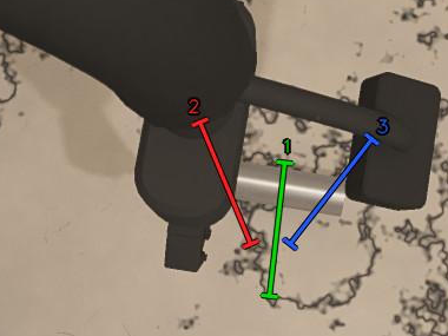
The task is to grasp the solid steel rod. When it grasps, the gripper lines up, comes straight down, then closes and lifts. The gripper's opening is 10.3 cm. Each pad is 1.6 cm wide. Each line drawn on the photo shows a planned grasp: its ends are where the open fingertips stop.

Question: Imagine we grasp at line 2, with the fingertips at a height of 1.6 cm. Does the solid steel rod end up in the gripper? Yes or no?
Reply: No
